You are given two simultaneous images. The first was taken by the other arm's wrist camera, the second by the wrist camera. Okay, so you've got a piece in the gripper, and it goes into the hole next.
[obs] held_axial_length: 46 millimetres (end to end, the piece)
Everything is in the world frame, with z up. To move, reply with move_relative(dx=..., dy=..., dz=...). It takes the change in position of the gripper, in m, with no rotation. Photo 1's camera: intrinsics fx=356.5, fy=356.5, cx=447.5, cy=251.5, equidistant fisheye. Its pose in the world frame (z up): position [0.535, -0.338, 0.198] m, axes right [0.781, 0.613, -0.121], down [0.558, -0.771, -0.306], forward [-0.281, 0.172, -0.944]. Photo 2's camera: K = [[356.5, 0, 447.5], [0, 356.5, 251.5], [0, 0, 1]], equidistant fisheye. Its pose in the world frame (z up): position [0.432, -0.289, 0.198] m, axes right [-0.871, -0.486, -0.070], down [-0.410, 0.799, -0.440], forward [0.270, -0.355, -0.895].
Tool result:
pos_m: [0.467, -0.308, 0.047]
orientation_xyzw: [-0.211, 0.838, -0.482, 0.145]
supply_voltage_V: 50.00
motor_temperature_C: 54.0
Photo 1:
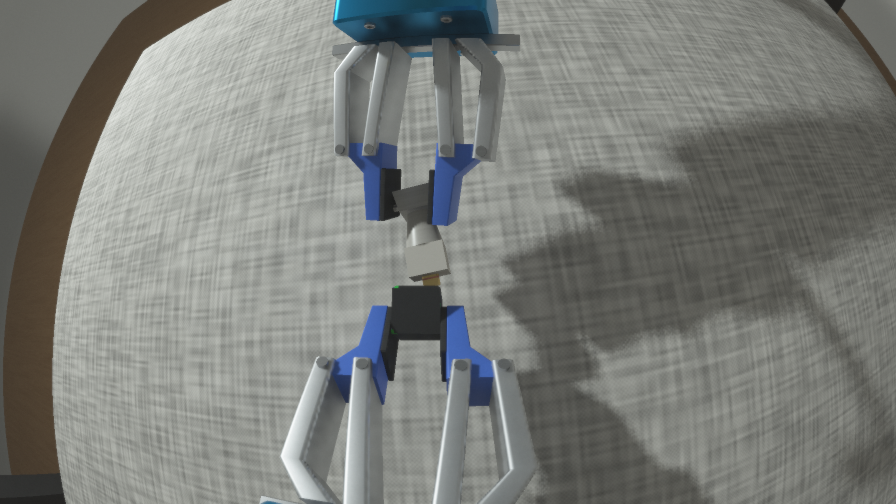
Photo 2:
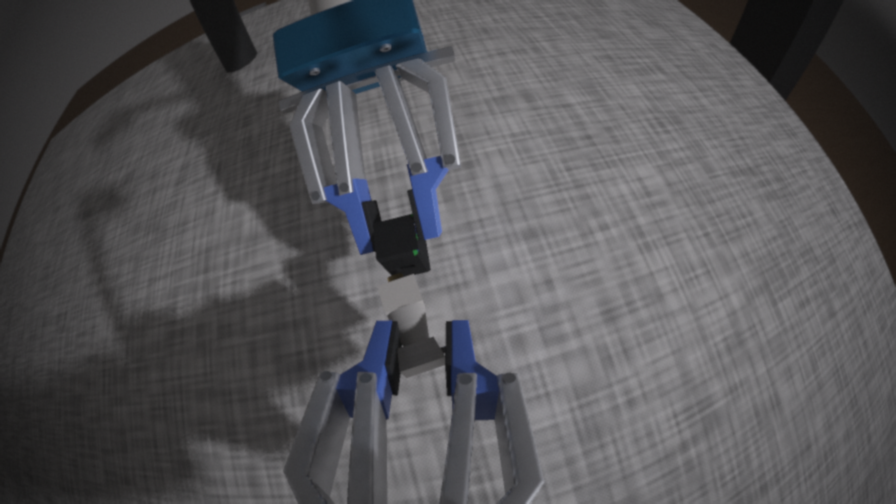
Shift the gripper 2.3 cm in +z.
move_relative(dx=0.000, dy=0.000, dz=0.023)

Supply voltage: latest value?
50.00 V
